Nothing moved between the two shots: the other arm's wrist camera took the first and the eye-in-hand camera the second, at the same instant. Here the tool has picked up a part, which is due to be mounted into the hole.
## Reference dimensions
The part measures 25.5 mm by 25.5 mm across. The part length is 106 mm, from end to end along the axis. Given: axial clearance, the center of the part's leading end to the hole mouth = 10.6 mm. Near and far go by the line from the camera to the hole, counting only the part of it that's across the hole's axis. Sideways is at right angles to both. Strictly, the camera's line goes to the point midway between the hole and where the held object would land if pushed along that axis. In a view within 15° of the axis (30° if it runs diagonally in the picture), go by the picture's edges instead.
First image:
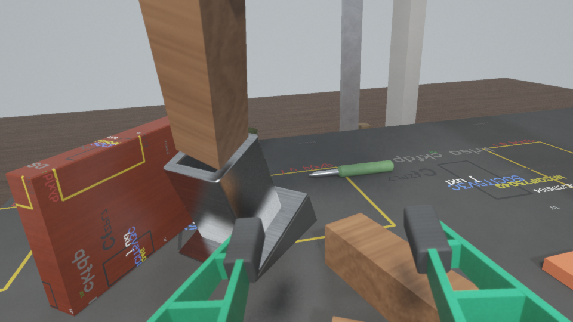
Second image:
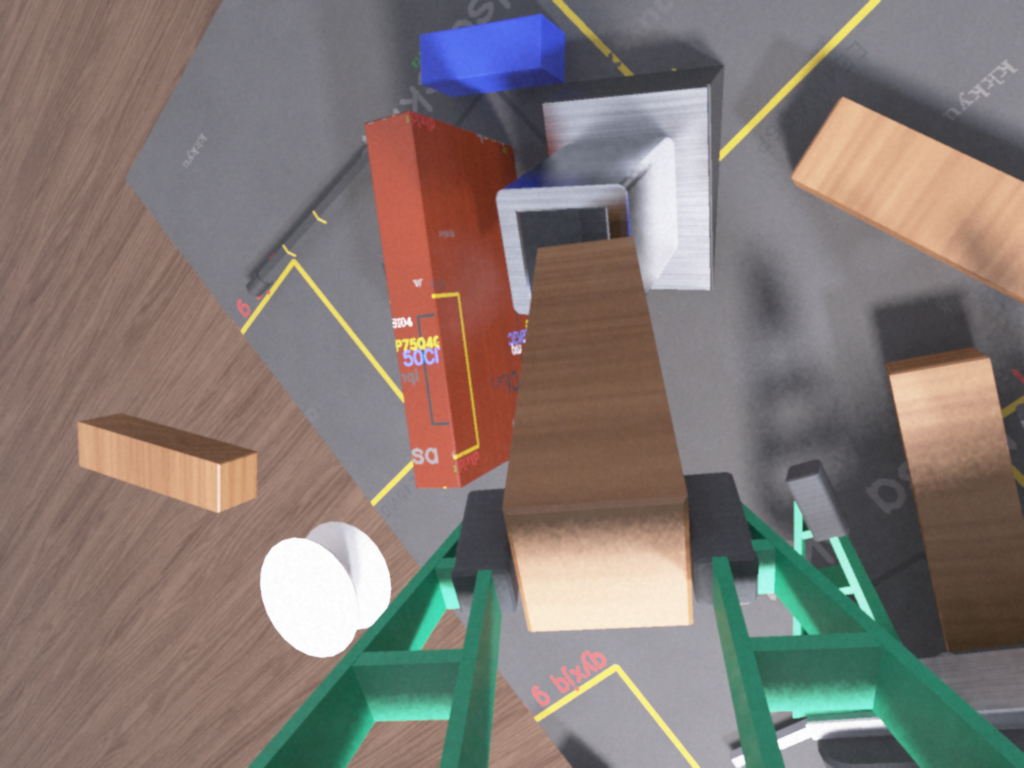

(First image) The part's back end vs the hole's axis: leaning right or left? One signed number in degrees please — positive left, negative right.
-11
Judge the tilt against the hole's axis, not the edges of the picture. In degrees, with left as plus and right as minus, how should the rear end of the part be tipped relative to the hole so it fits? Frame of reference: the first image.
+11°
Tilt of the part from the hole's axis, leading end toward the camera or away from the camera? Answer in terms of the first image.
Away
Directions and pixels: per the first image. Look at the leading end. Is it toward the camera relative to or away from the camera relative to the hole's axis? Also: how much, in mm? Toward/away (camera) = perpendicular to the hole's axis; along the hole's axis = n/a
Toward, 11 mm
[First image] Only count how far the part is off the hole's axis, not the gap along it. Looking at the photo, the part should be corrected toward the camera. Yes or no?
No
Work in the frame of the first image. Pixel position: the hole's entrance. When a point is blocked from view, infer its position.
(210, 151)
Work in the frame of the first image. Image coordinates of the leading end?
(213, 144)
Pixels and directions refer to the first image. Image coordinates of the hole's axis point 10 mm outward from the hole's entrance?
(203, 136)
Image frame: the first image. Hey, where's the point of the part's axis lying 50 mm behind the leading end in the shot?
(201, 57)
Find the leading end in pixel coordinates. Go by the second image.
(589, 285)
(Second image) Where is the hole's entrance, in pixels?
(565, 255)
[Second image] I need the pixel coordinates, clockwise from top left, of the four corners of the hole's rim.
(517, 212), (604, 209), (612, 298), (530, 296)
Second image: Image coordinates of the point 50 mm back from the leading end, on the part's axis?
(593, 376)
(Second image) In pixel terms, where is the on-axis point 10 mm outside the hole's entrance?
(553, 268)
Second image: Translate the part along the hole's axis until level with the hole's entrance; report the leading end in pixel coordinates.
(601, 271)
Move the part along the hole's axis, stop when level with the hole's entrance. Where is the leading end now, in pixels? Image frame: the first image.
(220, 160)
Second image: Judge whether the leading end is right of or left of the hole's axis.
Right
